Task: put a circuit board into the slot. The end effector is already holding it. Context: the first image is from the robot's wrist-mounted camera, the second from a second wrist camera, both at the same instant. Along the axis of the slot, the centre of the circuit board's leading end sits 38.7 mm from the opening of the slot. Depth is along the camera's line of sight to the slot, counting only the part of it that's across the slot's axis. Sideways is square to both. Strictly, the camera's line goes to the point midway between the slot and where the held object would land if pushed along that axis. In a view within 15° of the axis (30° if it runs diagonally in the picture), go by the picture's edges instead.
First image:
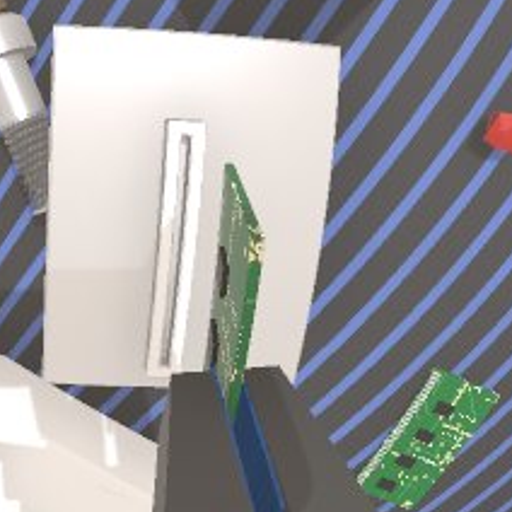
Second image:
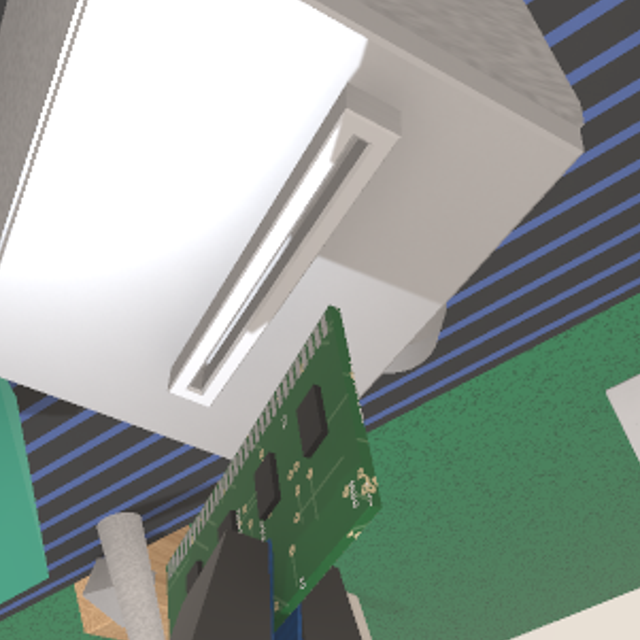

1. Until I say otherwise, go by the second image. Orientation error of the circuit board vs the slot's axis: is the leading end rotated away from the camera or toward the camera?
away
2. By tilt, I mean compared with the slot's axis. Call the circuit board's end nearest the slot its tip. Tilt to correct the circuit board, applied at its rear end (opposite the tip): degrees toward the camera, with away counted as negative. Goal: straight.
-3°
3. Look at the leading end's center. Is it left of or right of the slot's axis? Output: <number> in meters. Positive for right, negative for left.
-0.0016
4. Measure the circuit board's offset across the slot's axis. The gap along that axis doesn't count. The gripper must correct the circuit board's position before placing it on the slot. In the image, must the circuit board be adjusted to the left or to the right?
To the right
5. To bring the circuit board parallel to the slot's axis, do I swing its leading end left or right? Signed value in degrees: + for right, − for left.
9
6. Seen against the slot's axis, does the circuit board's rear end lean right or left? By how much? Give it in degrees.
9° right
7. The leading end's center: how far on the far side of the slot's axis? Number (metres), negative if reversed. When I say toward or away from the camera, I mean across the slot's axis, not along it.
0.0003
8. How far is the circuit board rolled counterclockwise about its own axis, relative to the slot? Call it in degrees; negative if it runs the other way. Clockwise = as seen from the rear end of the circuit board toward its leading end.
2
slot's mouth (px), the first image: (176, 260)
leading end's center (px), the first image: (213, 321)
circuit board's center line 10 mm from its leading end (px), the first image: (216, 350)
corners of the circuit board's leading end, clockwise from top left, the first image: (223, 169), (232, 169), (199, 435), (192, 435)
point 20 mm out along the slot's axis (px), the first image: (189, 289)
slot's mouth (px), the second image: (266, 285)
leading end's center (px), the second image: (239, 455)
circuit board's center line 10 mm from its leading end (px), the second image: (244, 506)
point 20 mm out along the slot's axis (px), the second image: (258, 367)
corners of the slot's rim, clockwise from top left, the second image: (353, 141), (367, 148), (201, 391), (190, 387)
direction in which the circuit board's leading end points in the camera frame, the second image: [-0.10, -0.81, 0.57]
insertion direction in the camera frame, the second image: [0.07, -0.84, 0.54]
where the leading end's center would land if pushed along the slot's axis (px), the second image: (257, 285)
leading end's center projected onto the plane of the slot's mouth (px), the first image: (182, 257)
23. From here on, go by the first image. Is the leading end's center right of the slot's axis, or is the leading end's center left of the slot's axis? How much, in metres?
0.0016 m right
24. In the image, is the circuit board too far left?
No
